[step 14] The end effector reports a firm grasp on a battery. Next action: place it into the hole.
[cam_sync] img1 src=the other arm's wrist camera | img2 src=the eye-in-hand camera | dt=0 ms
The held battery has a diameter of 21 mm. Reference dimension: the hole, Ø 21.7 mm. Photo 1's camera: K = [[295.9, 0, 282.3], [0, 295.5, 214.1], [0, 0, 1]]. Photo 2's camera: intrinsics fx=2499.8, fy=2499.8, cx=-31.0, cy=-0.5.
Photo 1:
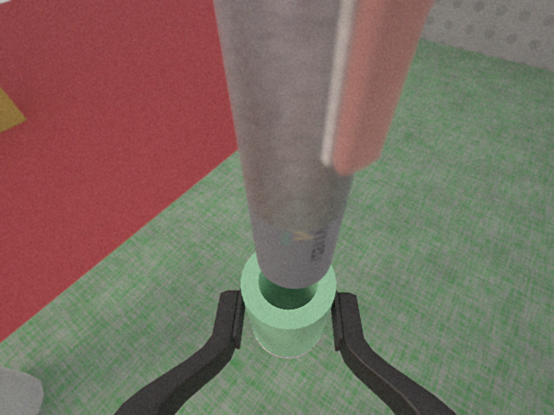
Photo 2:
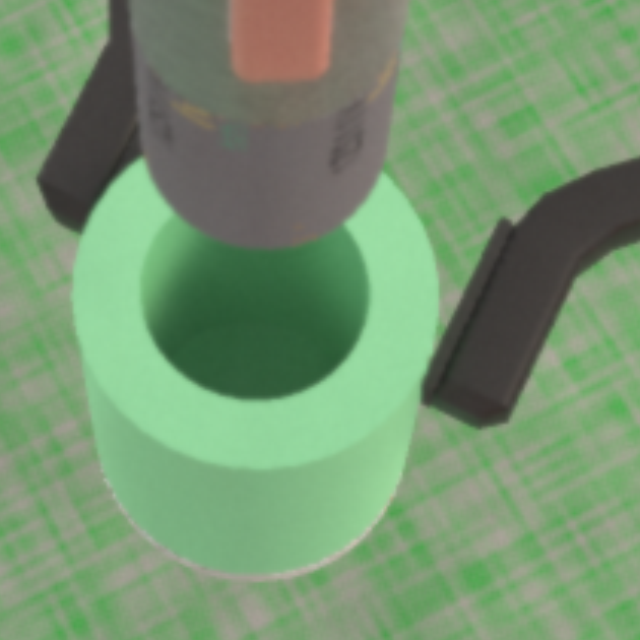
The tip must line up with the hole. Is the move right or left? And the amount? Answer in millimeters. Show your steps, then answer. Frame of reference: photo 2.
Tip at (263, 135), hole at (254, 289)
Gap along the axis ≈ 27.2 mm
Pushed straight in, it lands at (260, 244)
Its miss has a component of 4.4 px right
Scale that way ≈ 10.59 px/mm
Offset = 4.4 / 10.59 = 0.4 mm
Answer: Left, 0.4 mm

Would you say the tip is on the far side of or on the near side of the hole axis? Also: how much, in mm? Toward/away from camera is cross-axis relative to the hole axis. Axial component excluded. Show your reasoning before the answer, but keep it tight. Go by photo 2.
Photo 2: tip at (263, 135), hole at (254, 289)
Photo 1: tip at (294, 253), hole at (288, 280)
Let g be the gap along the axis, d the offset away from photo 2's camera, and s the offset to the right in photo 2
s ≈ 0.4 mm
In photo 2 it looks 13.2 mm out along the axis: 0.33 g + 0.95 d = 13.2
In photo 1 it looks 7.2 mm out along the axis: 0.41 g - 0.83 d - 0.38 s = 7.2
Solving: g = 27.0 mm, d = 4.5 mm
Answer: Far side, 4.5 mm
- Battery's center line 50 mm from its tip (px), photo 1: (301, 83)
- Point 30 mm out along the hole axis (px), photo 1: (288, 235)
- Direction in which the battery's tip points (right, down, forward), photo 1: [0.01, 0.60, 0.80]
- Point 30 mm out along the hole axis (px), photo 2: (257, 172)
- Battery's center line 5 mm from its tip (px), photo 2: (264, 112)
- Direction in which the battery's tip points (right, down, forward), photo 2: [0.09, 0.43, 0.90]
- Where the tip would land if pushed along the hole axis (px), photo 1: (292, 291)

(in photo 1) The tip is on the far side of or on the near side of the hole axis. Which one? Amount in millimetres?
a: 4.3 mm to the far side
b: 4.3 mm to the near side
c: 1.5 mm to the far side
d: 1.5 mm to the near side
b
